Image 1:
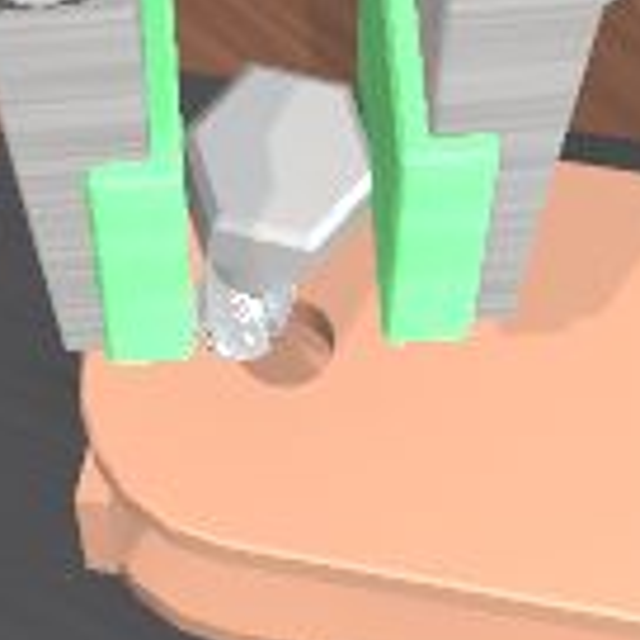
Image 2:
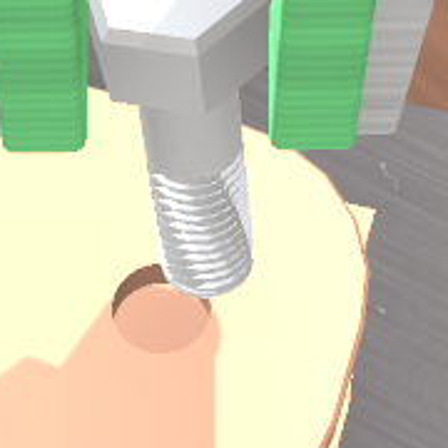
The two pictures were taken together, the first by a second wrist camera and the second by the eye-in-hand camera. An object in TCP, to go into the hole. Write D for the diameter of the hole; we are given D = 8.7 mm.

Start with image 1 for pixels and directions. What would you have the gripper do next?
Swing the object's rear end 5.8 degrees to the left and 10.9 degrees further from the camera, pivoting on its tip. Move the object 3.9 mm to the right and 1.3 mm further from the camera. Then push it straight in.
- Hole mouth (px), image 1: (285, 342)
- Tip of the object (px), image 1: (239, 316)
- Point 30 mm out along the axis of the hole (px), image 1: (287, 134)
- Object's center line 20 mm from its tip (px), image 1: (262, 224)
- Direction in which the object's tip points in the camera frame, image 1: [-0.03, 0.13, 0.99]
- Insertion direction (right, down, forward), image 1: [0.07, 0.32, 0.95]
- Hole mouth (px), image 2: (161, 308)
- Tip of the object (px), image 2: (208, 263)
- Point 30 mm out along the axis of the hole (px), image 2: (159, 132)
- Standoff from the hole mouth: 6.5 mm
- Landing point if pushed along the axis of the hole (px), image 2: (206, 297)
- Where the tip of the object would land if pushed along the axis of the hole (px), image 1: (240, 356)
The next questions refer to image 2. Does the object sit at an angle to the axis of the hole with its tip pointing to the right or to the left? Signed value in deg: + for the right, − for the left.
5.2
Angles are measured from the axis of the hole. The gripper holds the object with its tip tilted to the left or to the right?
The tip is tilted to the right.
